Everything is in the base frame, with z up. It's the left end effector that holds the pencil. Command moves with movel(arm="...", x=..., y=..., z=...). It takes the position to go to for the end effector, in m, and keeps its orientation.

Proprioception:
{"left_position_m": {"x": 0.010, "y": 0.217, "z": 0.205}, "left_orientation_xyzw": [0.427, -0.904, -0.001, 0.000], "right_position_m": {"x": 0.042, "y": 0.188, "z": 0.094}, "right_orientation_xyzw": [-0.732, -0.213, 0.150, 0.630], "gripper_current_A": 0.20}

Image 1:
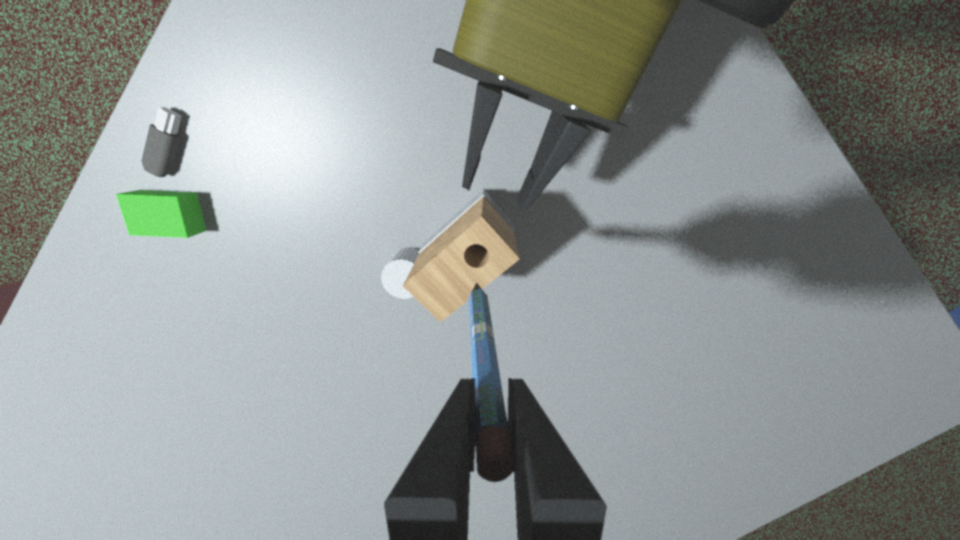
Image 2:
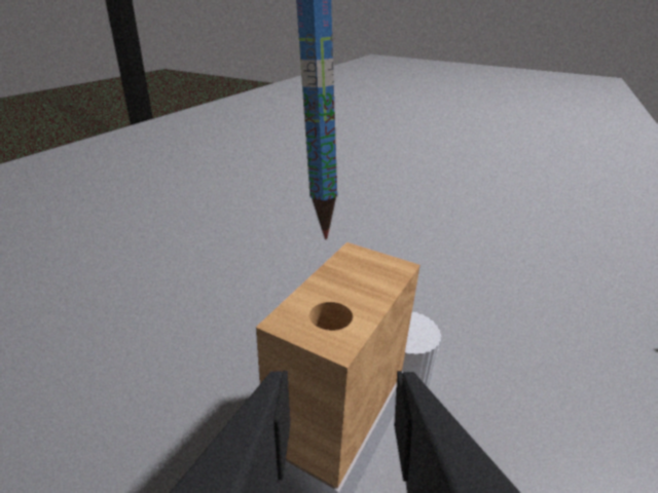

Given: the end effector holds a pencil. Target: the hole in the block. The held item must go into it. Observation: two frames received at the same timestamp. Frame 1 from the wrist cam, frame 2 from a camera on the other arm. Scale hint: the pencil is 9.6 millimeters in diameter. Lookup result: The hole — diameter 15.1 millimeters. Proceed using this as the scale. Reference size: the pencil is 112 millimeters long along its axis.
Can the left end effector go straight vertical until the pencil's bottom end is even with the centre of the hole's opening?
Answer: movel(arm="left", x=0.010, y=0.217, z=0.177)
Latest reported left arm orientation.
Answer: [0.427, -0.904, -0.001, 0.000]
